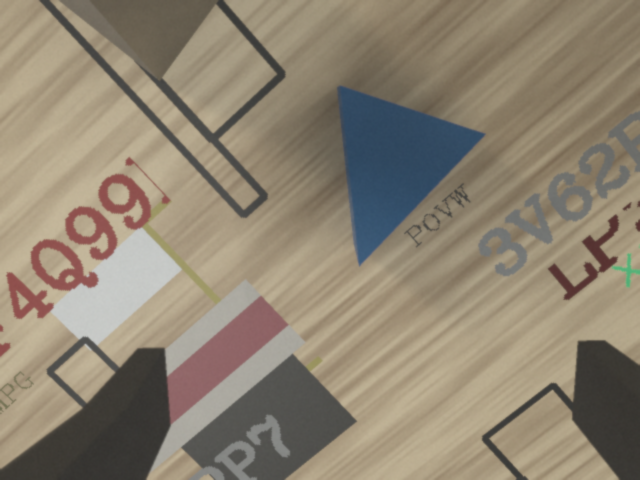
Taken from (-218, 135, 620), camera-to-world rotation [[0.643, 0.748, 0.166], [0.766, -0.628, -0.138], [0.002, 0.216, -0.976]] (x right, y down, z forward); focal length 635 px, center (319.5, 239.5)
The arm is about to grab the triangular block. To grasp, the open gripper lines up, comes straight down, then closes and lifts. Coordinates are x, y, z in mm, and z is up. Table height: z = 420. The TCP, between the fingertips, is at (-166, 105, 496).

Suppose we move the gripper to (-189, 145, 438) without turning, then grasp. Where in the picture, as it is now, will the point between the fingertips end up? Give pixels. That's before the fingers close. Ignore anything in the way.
(410, 157)

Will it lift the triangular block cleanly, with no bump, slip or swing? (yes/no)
yes
